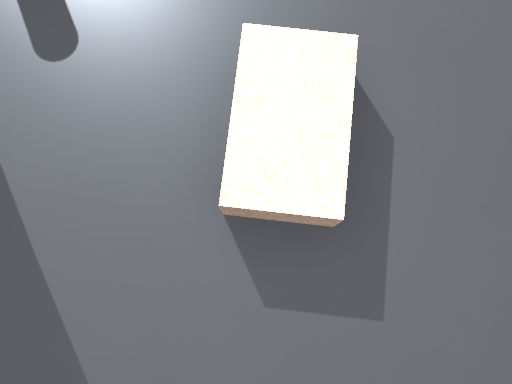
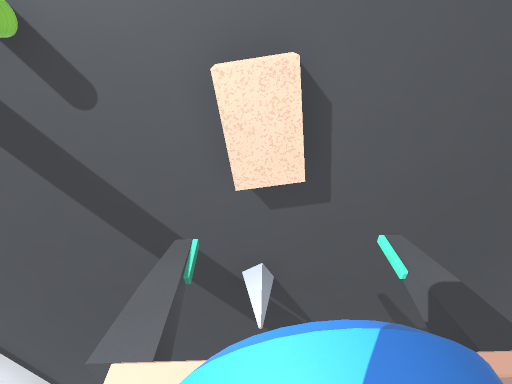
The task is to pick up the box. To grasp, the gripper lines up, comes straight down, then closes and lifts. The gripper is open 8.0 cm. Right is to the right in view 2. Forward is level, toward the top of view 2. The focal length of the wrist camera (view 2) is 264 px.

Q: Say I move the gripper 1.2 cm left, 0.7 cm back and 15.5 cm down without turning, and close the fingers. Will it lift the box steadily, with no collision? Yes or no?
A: No
